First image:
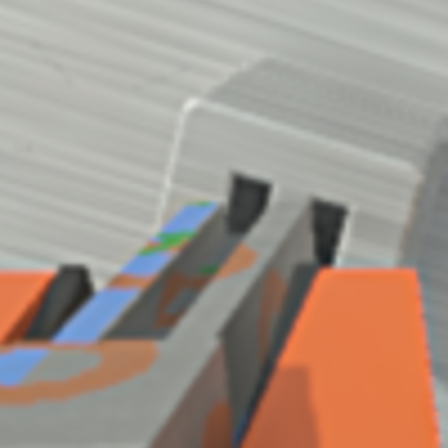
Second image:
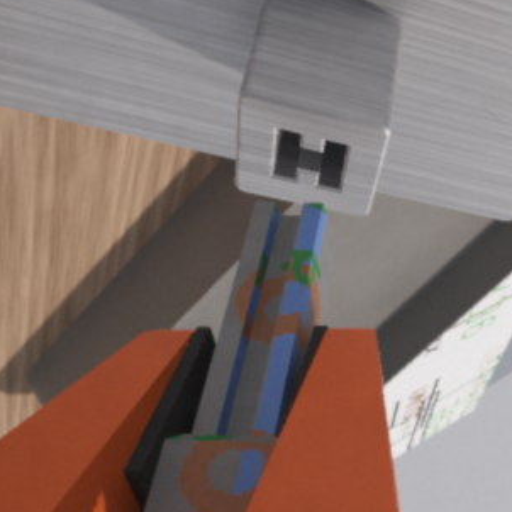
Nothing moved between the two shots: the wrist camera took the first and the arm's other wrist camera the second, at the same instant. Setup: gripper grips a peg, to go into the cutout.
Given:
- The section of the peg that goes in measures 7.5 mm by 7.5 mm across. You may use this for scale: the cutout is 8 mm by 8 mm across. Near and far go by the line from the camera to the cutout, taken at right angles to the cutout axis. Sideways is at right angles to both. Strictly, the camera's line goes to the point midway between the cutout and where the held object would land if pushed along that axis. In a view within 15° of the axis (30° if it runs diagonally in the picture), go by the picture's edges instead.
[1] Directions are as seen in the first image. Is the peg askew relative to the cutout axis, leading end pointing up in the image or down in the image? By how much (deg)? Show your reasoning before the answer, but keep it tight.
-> Leading end at (255, 258)
20 mm back along its center line: (172, 372)
If it were straight, that would be at (161, 366)
The difference has a component of 6.0 px down in the image
At about 18.41 px/mm, that's 6.0 / 18.41 = 0.3 mm
Its rear end leans asin(0.3 / 20) = 1° that way, so its leading end points up in the image
Answer: up, 1 degree

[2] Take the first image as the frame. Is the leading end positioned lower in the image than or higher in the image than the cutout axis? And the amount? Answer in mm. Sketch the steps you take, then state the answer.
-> Leading end at (255, 258), cutout at (277, 246)
Gap along the axis ≈ 8.1 mm
Pushed straight in, it lands at (283, 225)
Its miss has a component of 20.4 px up in the image
Scale that way ≈ 14.04 px/mm
Offset = 20.4 / 14.04 = 1.5 mm
Answer: higher, 1.5 mm

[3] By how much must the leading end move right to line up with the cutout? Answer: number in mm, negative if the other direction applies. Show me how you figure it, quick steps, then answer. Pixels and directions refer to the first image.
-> Leading end at (255, 258), cutout at (277, 246)
Gap along the axis ≈ 8.1 mm
Pushed straight in, it lands at (283, 225)
Its miss has a component of 7.6 px right
Scale that way ≈ 14.65 px/mm
Offset = 7.6 / 14.65 = 0.5 mm
Answer: -0.5

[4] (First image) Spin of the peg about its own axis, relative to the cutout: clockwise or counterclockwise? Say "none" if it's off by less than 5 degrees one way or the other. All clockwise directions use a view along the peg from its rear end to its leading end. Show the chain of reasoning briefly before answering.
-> Across its leading end, its midline runs from (194, 259) to (315, 257)
Matched to the cutout, that would run from (195, 241) to (313, 274)
So it's rolled about 19° counterclockwise
Answer: counterclockwise
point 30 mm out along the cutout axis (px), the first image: (143, 406)
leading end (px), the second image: (297, 223)
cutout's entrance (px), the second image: (309, 162)
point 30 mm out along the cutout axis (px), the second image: (267, 385)
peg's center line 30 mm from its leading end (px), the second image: (241, 465)
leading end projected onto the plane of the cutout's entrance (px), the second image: (307, 170)

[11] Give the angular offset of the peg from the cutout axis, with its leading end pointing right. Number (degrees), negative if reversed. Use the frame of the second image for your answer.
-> 2
